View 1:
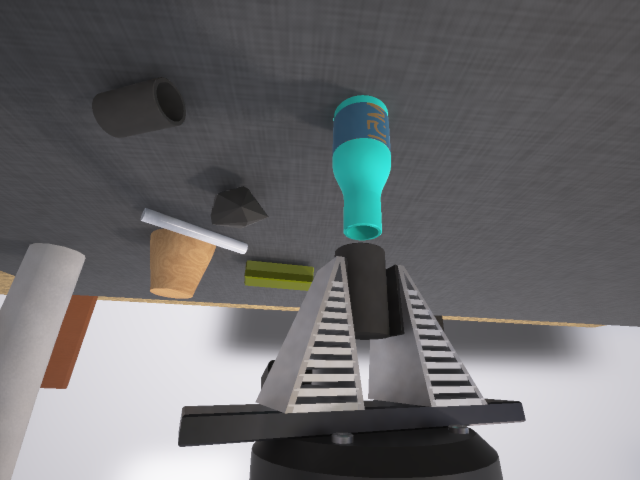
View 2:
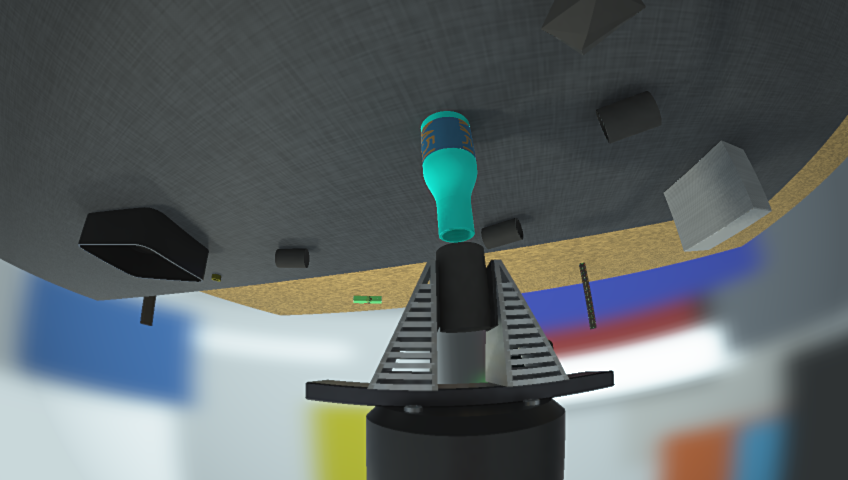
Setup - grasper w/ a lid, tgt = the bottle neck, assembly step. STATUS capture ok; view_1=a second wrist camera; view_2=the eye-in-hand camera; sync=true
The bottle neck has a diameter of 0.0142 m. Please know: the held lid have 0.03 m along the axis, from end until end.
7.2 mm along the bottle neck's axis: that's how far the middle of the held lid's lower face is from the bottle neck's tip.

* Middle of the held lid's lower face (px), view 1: x=359, y=252
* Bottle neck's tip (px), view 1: x=362, y=232
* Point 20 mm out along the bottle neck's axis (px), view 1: x=363, y=285
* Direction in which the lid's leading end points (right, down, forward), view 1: [0.03, -0.91, 0.42]
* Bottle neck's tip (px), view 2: x=456, y=235
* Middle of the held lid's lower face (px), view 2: x=459, y=250
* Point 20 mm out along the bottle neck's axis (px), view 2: x=461, y=285
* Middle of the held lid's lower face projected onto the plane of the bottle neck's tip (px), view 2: x=458, y=233
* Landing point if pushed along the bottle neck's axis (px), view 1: x=359, y=234

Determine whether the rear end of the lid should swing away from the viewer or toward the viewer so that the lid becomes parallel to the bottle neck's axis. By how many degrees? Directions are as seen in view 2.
0°

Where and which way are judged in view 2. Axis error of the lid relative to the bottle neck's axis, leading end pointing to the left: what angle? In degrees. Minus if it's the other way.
0

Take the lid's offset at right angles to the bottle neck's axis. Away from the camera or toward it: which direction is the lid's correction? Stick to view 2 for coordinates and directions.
Away from the camera.

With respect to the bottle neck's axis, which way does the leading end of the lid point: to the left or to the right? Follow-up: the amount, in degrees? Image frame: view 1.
Left, 1°
